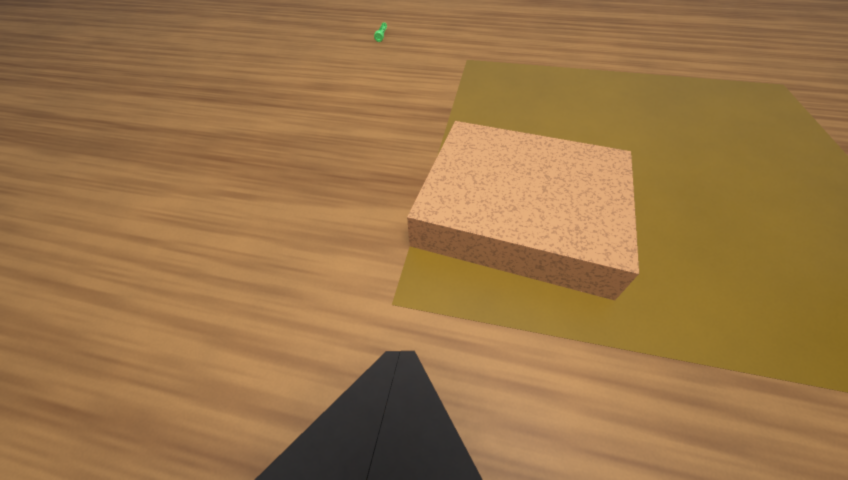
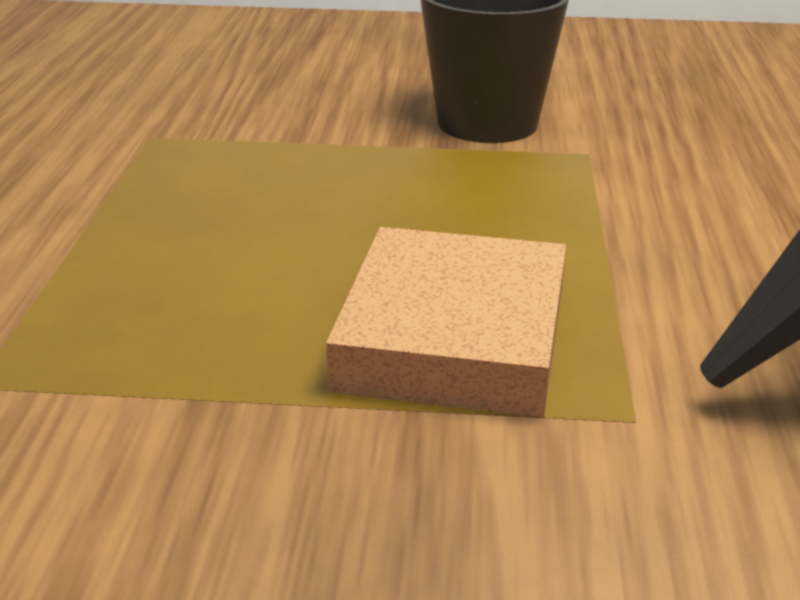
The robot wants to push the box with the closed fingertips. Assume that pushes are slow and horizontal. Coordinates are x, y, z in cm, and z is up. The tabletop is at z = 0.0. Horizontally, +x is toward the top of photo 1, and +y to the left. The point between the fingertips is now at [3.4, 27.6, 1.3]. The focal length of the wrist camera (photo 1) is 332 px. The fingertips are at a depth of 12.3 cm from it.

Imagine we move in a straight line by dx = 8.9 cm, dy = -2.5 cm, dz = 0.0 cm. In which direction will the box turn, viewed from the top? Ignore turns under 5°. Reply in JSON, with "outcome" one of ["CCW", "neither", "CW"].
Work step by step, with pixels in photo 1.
The push goes from [400, 357] to [455, 189].
In photo 1, it goes mostly up.
The center of mass is at [523, 197].
The push's line passes left of the center of mass.
Pushing up, left of the center of mass, turns it clockwise.
Answer: {"outcome": "CW"}

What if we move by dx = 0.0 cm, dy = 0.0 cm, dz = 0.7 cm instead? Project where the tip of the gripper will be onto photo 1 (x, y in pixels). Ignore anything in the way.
[399, 350]
